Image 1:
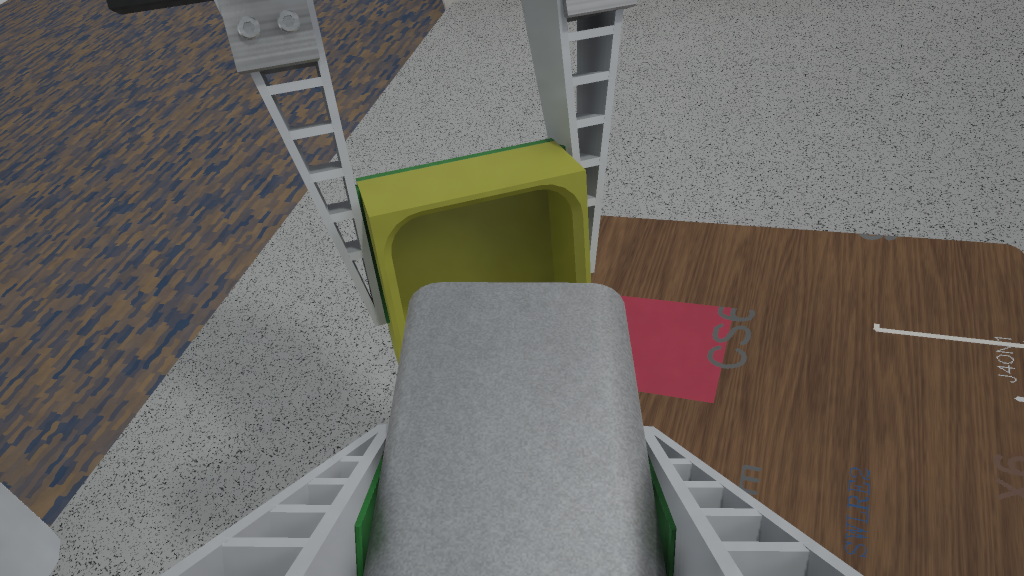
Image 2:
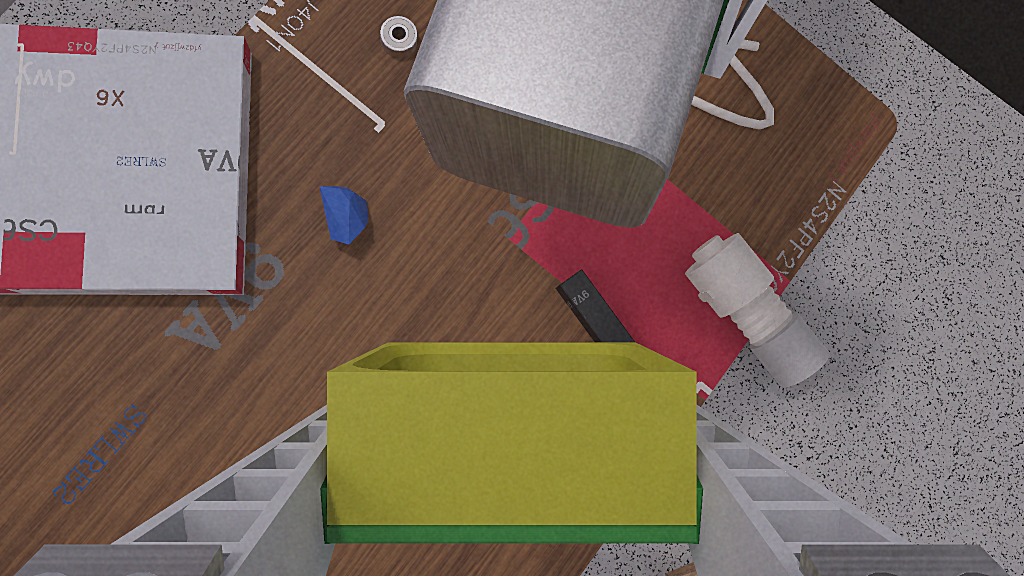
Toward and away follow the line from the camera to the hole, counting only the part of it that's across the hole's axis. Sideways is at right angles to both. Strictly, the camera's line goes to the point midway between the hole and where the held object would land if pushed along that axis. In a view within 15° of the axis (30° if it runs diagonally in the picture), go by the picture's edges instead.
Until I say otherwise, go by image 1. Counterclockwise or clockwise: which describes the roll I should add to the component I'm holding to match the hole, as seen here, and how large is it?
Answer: Counterclockwise, 4°.
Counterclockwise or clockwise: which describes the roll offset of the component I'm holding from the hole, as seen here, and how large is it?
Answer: Clockwise, 4°.
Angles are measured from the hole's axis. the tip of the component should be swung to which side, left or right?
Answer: left
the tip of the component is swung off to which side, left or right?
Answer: right
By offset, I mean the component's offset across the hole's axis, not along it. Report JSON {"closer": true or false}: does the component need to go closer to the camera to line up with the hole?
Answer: {"closer": false}
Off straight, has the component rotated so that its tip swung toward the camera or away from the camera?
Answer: Toward the camera
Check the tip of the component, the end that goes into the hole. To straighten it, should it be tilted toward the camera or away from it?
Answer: Away from it
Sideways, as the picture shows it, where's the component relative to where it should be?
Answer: Too far left
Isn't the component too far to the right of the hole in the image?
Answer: No
